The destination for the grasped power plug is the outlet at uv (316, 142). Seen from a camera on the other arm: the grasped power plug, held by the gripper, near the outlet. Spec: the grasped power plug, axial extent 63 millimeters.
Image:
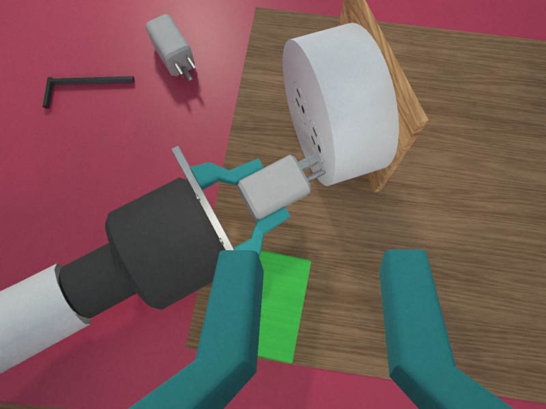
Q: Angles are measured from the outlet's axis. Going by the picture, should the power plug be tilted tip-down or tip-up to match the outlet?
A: tip-down
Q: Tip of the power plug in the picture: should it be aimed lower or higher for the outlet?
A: lower
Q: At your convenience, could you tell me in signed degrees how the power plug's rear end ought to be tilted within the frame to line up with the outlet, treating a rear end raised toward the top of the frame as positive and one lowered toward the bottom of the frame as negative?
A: +10°
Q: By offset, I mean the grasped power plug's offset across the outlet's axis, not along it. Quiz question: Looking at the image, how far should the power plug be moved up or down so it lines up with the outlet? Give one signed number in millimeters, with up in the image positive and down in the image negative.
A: +17 mm
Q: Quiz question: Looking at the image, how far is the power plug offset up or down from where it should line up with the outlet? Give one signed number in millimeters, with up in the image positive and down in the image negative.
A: -17 mm
